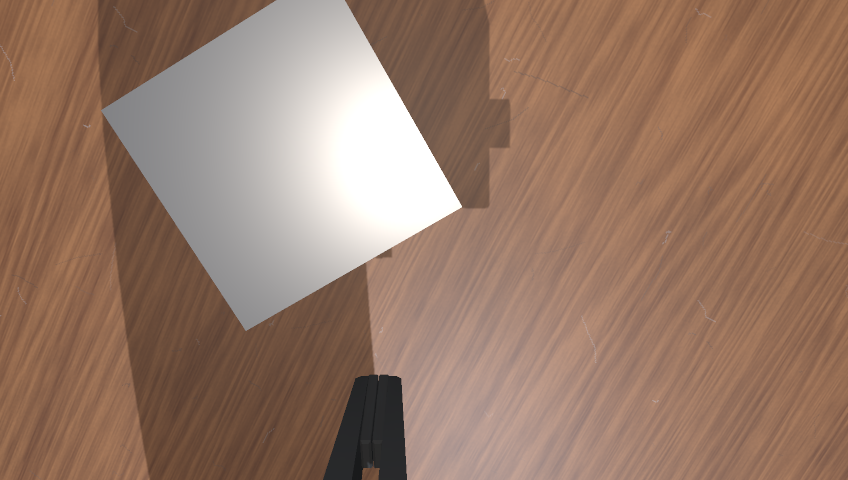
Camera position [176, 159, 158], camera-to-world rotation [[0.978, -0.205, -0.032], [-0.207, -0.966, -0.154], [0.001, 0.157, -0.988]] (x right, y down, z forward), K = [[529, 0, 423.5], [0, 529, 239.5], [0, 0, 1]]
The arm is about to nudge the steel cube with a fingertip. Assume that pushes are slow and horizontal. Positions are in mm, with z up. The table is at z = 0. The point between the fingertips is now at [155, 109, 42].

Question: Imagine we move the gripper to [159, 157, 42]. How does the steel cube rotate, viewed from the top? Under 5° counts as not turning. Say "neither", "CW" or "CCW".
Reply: CCW

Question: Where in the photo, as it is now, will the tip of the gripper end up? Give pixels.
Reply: [349, 180]

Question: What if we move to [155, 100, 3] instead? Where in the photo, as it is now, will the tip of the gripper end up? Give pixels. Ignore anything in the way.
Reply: [396, 359]

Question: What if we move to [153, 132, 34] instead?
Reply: [354, 288]

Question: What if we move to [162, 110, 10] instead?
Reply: [412, 332]

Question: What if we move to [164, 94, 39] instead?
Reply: [429, 431]
